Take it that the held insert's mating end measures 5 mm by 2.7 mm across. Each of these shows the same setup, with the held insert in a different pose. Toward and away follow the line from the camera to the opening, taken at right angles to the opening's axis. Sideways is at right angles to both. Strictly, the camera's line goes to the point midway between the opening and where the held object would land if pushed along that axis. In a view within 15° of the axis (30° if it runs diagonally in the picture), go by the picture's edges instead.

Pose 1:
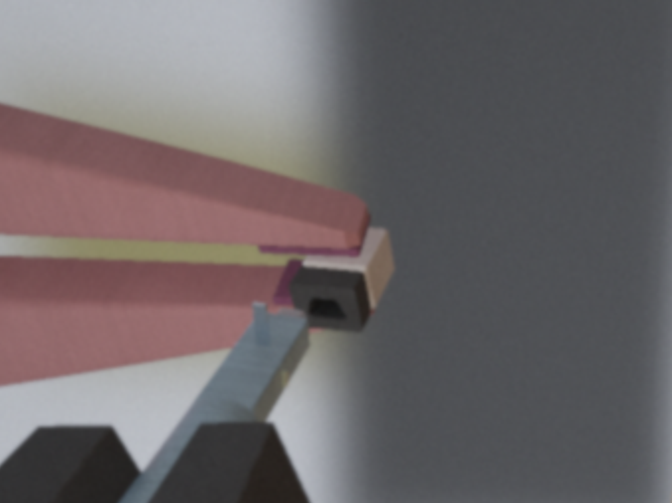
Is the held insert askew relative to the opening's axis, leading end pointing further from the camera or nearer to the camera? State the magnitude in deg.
8° further

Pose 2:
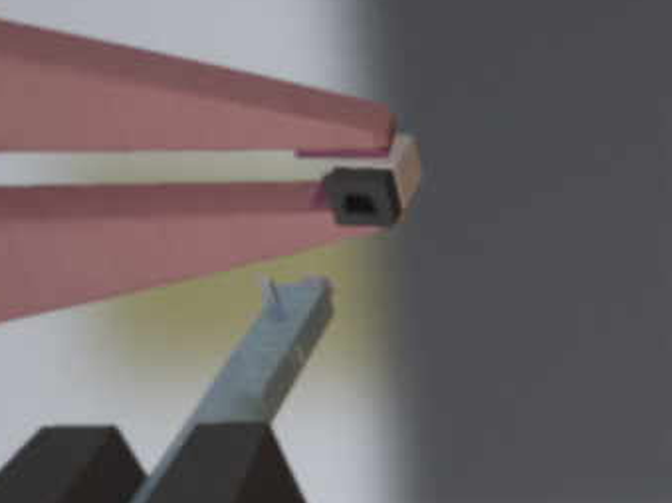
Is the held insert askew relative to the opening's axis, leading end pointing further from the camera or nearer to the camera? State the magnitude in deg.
0°
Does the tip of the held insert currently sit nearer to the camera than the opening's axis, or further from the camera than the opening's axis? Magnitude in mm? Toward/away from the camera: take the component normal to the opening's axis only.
1.0 mm further
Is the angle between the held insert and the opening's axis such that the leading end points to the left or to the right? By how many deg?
0°

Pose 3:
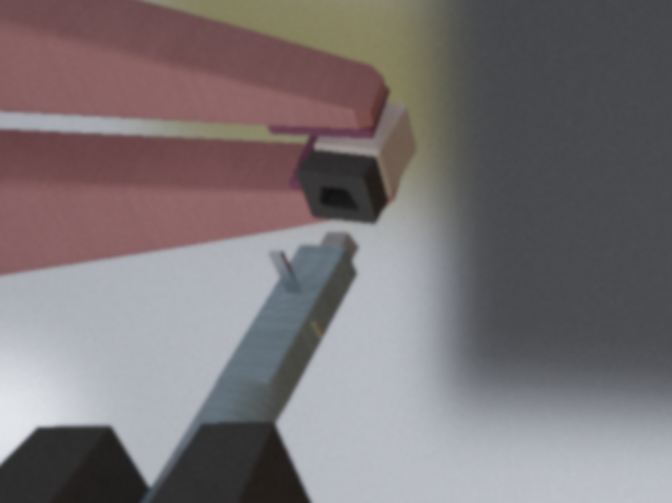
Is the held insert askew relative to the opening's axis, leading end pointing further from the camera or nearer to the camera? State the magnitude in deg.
0°
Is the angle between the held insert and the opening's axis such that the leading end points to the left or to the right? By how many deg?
0°

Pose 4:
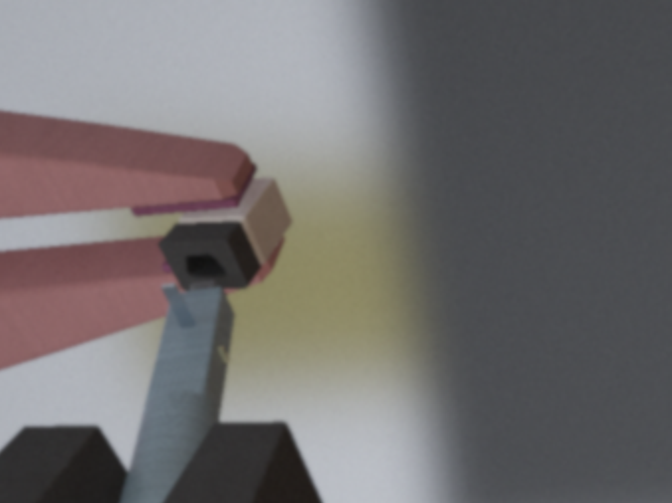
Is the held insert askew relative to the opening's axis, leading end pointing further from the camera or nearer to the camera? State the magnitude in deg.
13° further
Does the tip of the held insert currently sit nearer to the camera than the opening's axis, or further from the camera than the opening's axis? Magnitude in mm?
1.9 mm further
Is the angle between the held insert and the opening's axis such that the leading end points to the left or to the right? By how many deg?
10° left

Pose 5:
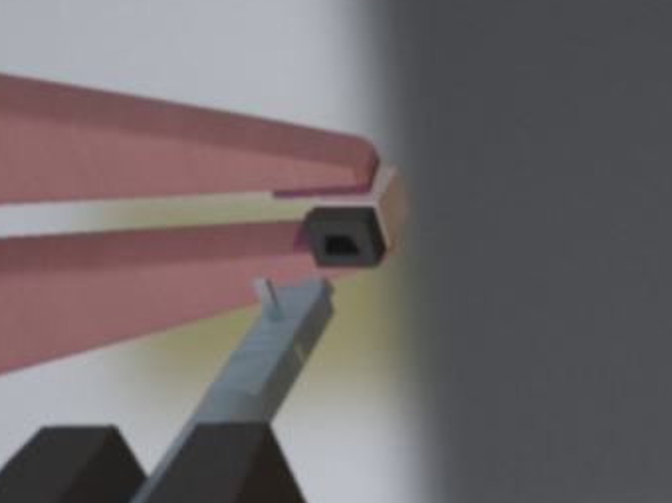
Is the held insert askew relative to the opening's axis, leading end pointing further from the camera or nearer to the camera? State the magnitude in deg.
0°
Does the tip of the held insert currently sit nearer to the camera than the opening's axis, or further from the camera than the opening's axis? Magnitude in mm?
0.0 mm
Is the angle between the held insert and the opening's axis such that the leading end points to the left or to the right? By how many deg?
0°
